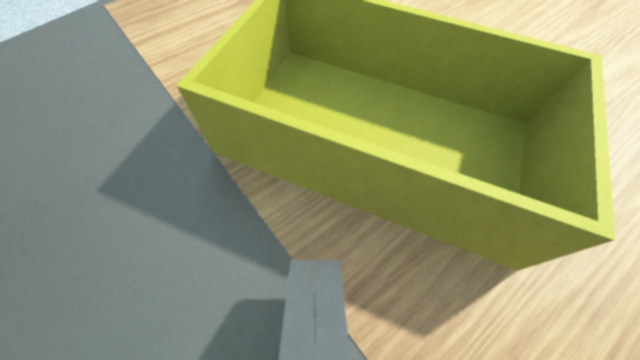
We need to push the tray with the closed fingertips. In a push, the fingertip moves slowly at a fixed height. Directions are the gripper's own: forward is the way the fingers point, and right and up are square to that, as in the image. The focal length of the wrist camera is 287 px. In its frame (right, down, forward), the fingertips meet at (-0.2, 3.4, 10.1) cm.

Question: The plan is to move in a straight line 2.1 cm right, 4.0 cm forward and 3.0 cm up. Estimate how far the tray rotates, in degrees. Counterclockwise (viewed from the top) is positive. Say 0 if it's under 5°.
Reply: 0
